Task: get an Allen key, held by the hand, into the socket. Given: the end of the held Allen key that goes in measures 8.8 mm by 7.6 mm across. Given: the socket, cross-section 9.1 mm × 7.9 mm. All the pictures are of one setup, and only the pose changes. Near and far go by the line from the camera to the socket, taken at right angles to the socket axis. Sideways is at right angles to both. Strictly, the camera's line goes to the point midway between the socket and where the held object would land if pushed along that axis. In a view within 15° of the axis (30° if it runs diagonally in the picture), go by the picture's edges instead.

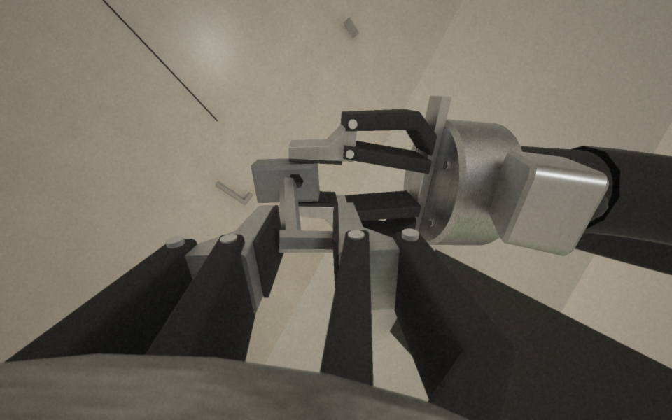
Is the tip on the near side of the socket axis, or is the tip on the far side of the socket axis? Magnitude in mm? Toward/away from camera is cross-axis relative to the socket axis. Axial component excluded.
2 mm to the far side
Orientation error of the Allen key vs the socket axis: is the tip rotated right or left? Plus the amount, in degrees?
13° left
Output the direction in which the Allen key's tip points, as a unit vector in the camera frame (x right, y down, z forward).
[-0.18, -0.56, 0.81]
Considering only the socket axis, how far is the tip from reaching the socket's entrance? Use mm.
3 mm

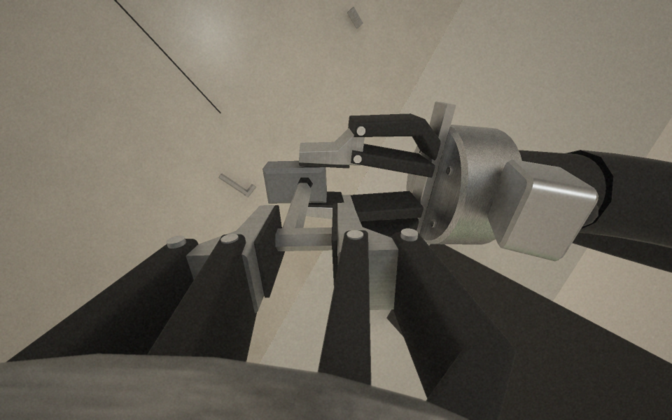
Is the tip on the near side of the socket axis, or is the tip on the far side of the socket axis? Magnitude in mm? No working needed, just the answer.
0 mm
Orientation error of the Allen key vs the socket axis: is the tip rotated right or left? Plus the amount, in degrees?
0°
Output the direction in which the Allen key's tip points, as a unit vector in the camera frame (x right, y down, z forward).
[-0.01, -0.48, 0.87]
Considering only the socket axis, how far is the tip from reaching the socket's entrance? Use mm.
8 mm

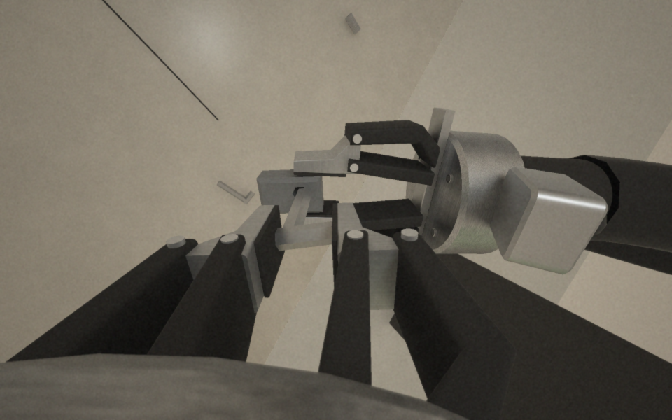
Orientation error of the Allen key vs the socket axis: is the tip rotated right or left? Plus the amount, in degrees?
1° right
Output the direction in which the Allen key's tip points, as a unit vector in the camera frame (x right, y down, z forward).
[-0.01, -0.41, 0.91]
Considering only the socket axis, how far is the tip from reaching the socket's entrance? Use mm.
1 mm

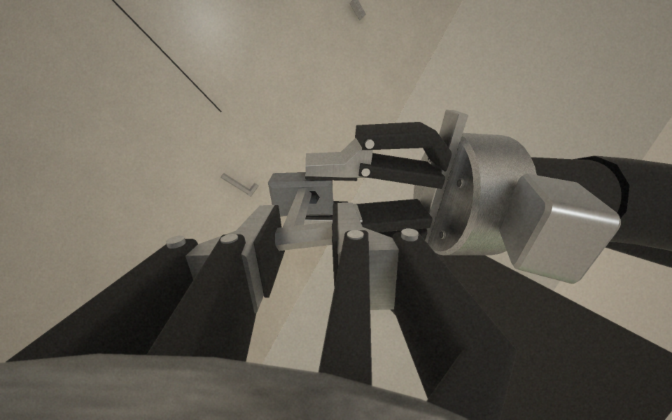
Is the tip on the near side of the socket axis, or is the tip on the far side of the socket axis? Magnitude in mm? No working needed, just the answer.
1 mm to the near side
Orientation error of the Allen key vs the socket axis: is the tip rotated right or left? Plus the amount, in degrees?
2° right
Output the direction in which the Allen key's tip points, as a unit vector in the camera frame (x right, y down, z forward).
[-0.01, -0.41, 0.91]
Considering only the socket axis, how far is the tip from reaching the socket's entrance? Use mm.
1 mm

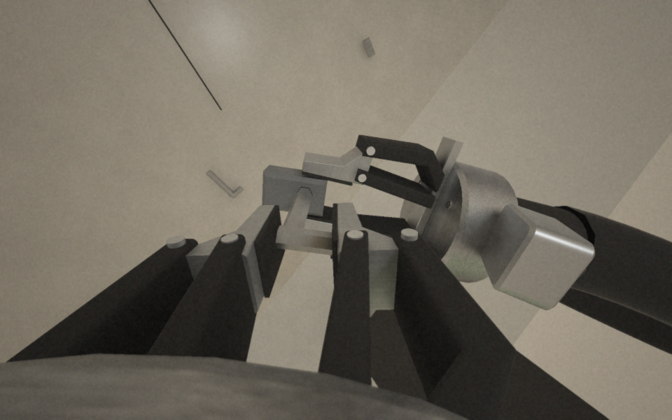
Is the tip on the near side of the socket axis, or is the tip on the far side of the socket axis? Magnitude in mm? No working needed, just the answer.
0 mm
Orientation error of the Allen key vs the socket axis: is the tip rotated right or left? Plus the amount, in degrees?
0°
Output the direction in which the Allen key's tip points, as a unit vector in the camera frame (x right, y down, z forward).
[0.00, -0.42, 0.91]
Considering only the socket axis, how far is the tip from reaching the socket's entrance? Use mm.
0 mm

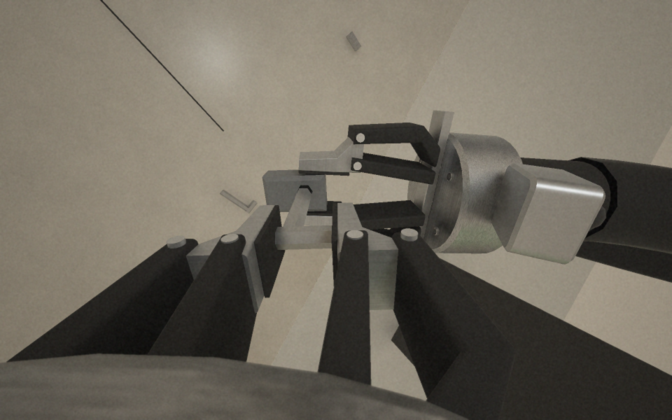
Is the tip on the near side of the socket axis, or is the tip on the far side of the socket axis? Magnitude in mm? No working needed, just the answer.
0 mm
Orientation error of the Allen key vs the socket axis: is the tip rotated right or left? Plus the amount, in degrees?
0°
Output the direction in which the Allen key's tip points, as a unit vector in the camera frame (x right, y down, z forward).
[-0.01, -0.41, 0.91]
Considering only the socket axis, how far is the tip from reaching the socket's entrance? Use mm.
4 mm

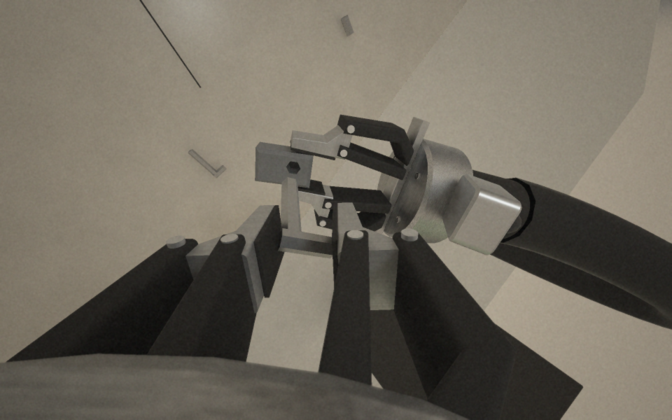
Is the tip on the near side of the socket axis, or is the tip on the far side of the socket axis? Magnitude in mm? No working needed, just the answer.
0 mm
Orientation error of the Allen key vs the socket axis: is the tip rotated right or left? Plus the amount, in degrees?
6° left
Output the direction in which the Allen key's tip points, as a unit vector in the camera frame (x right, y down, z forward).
[-0.17, -0.55, 0.81]
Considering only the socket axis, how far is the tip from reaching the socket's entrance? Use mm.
27 mm

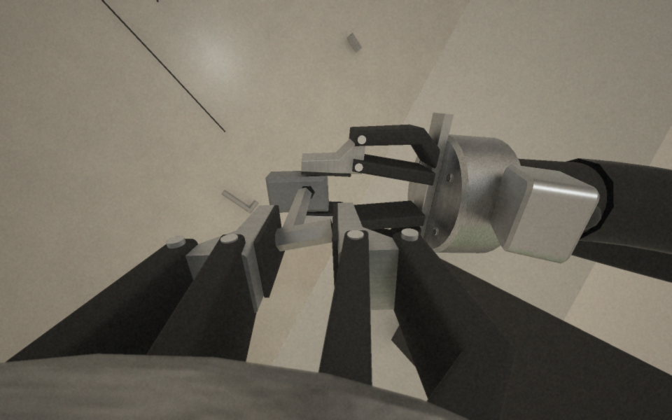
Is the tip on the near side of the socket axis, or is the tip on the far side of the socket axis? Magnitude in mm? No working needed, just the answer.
1 mm to the near side
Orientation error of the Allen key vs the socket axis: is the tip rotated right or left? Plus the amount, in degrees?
0°
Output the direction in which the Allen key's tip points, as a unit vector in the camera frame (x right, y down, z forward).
[-0.01, -0.41, 0.91]
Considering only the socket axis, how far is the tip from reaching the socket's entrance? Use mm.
7 mm
